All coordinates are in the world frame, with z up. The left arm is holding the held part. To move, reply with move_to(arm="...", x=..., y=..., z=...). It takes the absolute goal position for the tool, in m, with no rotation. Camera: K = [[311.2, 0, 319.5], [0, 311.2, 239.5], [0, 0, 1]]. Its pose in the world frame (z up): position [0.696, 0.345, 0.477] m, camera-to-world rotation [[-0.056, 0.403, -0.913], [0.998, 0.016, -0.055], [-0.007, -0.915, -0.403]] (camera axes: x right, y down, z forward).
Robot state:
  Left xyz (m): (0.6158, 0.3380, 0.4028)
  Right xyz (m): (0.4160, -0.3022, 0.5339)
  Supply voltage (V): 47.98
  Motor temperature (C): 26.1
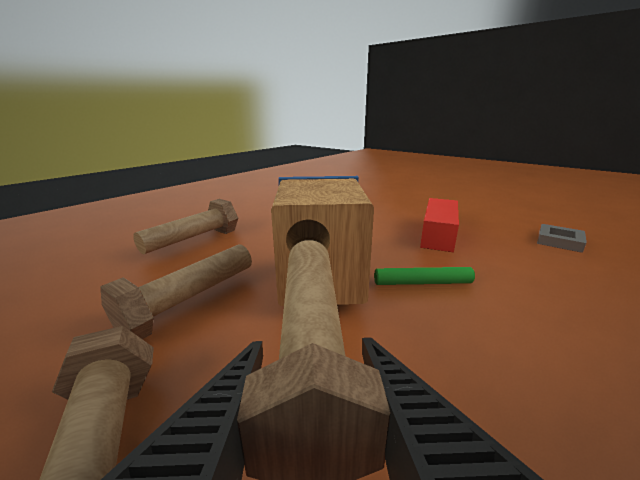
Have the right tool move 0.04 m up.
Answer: move_to(arm="right", x=0.4160, y=-0.3022, z=0.5739)
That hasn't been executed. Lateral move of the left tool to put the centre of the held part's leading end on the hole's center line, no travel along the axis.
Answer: move_to(arm="left", x=0.6158, y=0.3377, z=0.4016)
